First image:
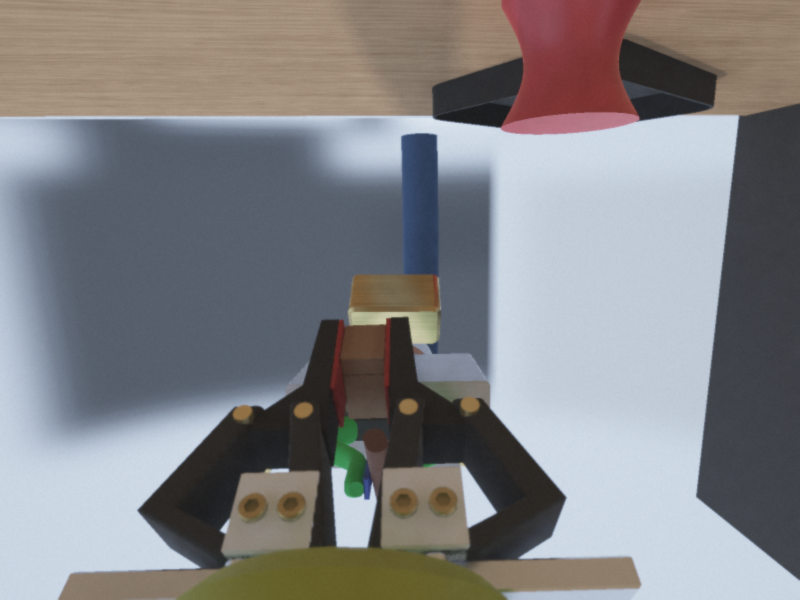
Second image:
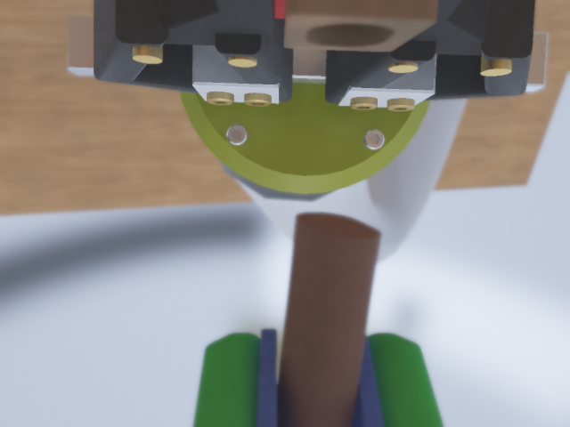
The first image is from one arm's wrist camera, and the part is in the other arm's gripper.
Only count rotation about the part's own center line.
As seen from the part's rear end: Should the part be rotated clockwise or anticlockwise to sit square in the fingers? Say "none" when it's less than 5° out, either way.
anticlockwise
